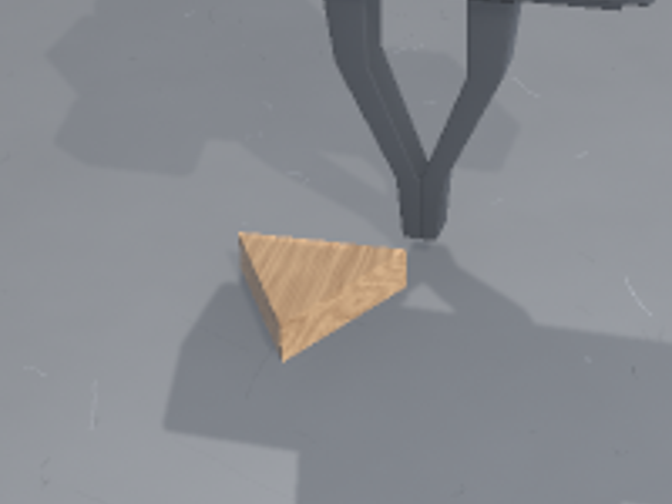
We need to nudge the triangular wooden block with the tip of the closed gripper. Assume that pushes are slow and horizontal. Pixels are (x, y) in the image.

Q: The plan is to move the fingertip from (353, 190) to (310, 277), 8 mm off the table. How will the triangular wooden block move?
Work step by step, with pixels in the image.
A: In the image, it goes mostly down.
The center of mass is at (309, 286). Projected to the push's height, it's at (309, 281).
The push's line passes through the center of mass.
Pushing down, through the center of mass, slides it with almost no turn.
Answer: It slides along with almost no turn.
